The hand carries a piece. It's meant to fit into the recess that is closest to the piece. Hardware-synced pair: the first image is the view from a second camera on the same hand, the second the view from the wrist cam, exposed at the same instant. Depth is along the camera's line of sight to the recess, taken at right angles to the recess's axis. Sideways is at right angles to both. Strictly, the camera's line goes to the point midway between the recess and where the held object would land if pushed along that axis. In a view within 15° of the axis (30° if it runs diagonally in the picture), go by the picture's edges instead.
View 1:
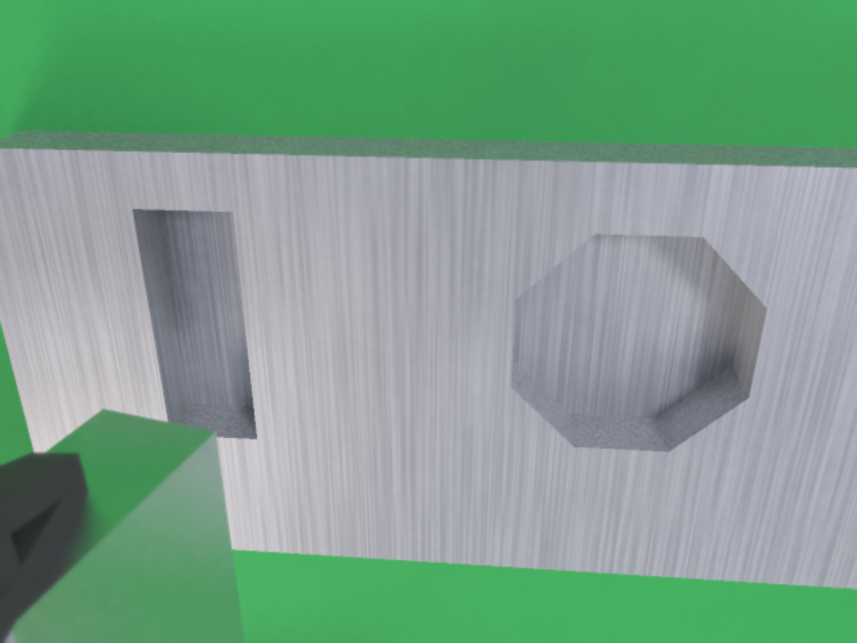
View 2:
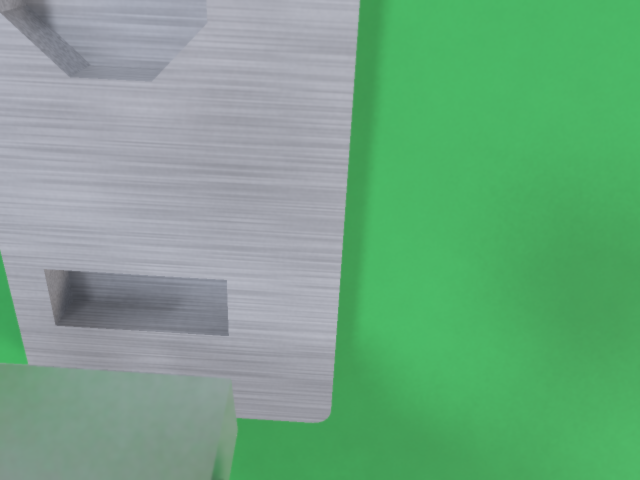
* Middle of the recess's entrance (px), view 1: (198, 331)
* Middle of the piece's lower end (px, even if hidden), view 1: (185, 558)
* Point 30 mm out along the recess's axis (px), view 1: (117, 436)
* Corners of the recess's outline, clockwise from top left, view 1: (132, 209), (232, 211), (257, 439), (169, 434)
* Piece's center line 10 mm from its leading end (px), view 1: (131, 619)
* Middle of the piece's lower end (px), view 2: (109, 394)
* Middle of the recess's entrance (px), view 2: (138, 303)
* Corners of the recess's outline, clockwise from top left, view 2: (43, 269), (226, 279), (228, 336), (55, 325)
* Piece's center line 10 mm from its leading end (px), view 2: (87, 454)
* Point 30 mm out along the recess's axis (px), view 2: (87, 396)
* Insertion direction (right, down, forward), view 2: [0.04, -0.47, 0.88]
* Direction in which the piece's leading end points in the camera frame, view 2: [0.06, -0.67, 0.74]
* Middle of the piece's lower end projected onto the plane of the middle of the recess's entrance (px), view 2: (176, 261)
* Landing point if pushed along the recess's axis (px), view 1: (274, 385)
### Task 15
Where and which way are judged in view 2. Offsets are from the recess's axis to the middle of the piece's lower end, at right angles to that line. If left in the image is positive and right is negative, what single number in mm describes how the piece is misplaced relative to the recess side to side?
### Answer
-3 mm
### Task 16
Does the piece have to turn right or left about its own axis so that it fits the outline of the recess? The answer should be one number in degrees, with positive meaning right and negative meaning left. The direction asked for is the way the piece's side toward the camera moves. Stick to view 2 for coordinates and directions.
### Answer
0
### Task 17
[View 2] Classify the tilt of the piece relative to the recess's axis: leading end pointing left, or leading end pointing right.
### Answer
Left
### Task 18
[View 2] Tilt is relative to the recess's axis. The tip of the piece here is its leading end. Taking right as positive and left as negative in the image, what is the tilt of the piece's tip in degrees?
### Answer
-6°
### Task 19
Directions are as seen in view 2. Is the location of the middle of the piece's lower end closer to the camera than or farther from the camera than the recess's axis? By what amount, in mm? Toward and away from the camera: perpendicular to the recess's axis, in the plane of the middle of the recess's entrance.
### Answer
Closer, 15 mm
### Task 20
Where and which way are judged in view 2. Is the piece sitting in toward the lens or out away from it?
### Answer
in
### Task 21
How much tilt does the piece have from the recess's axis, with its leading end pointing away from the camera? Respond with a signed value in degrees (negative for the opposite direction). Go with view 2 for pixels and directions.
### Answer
-13
